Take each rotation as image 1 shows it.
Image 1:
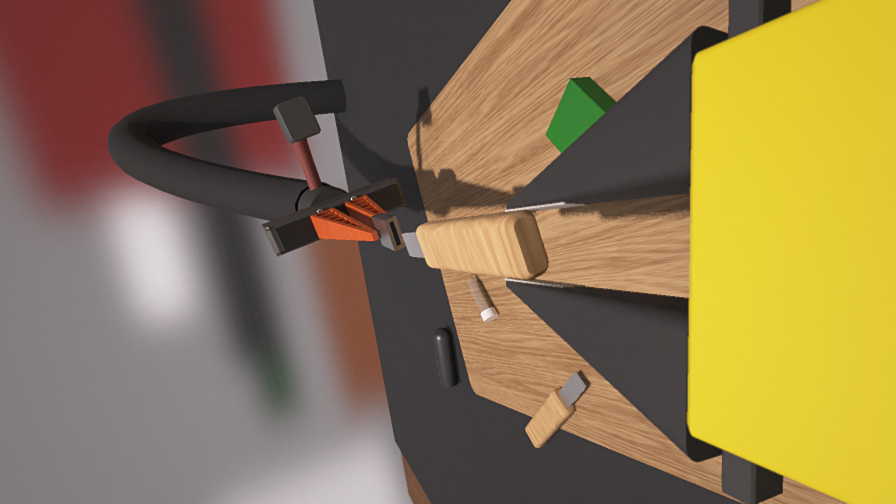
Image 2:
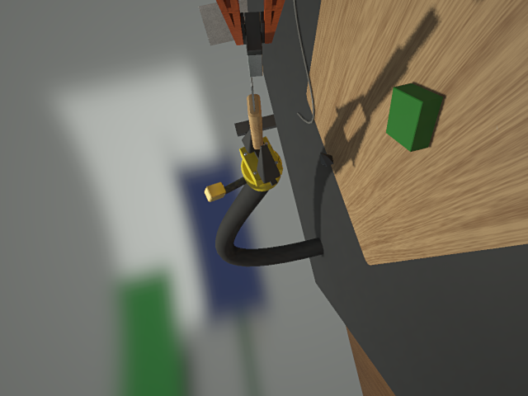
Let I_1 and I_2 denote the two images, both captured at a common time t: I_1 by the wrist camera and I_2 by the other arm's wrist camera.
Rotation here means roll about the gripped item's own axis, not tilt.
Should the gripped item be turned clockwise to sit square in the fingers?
Yes

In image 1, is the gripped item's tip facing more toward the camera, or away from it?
Away
